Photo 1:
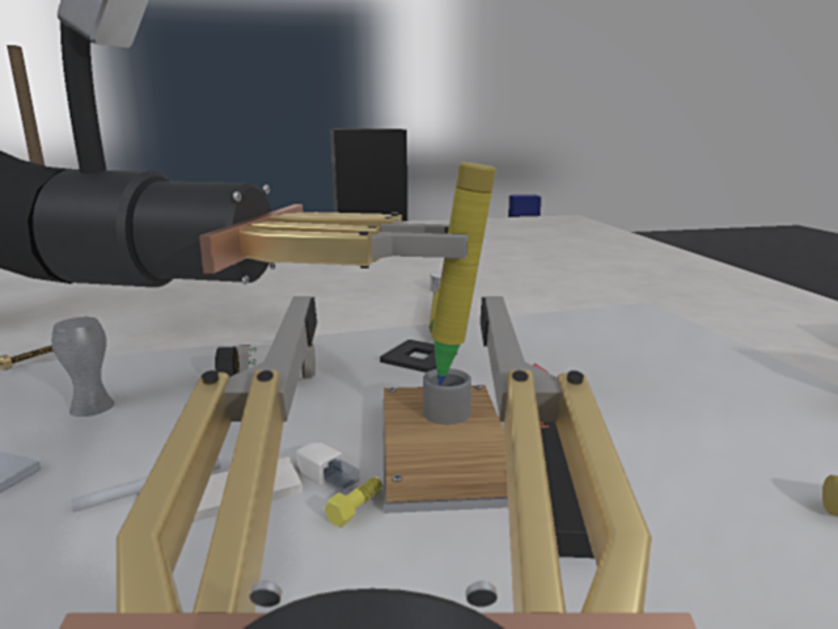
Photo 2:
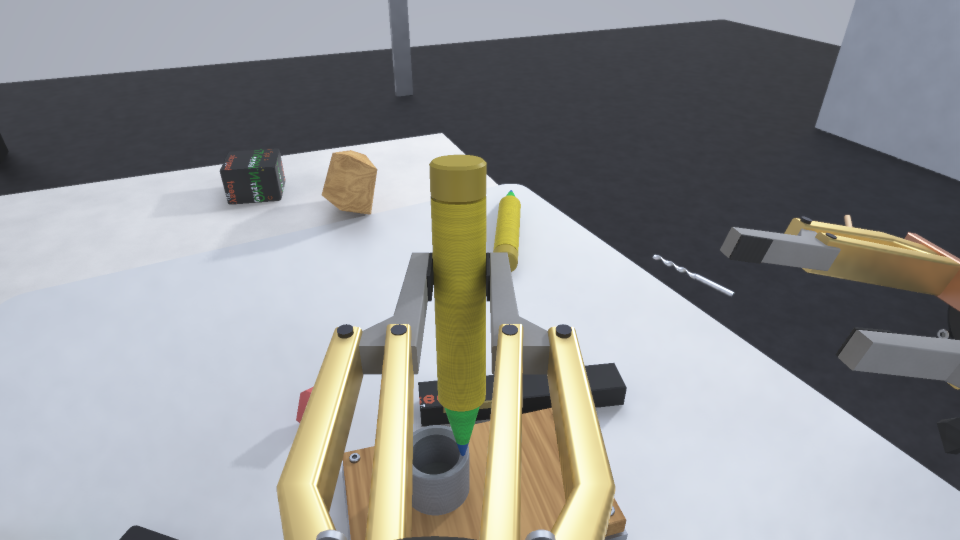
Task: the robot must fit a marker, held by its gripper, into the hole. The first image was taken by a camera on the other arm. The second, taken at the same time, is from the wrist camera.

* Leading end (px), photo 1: (440, 385)
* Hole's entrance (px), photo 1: (447, 377)
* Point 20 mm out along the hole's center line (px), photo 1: (447, 345)
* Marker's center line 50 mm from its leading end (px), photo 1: (454, 301)
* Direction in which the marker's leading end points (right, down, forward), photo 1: [-0.14, 0.93, 0.33]
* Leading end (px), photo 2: (462, 454)
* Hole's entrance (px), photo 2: (434, 450)
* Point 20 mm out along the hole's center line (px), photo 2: (432, 416)
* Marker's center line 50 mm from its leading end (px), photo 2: (461, 350)
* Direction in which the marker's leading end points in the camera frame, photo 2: [0.00, 0.91, 0.41]
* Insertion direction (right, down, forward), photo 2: [0.00, 0.84, 0.54]
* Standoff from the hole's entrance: 0 mm
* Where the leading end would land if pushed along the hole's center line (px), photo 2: (462, 454)
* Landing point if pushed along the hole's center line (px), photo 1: (440, 385)
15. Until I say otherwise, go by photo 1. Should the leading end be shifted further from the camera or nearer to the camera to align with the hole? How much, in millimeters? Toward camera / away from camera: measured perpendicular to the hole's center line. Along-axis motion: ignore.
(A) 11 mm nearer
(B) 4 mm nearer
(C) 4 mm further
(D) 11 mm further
D
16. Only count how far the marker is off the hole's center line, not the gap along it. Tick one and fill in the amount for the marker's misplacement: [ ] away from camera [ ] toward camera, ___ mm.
Toward camera, 11 mm
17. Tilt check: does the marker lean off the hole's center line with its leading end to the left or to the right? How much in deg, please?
Left, 9°
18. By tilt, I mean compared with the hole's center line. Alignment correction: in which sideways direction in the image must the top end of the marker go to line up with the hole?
Left
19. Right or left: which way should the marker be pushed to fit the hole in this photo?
It should be pushed to the right.
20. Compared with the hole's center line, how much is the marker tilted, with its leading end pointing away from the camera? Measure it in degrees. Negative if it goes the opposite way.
1
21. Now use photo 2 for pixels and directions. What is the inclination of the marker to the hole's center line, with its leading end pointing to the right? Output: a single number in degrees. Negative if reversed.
-1
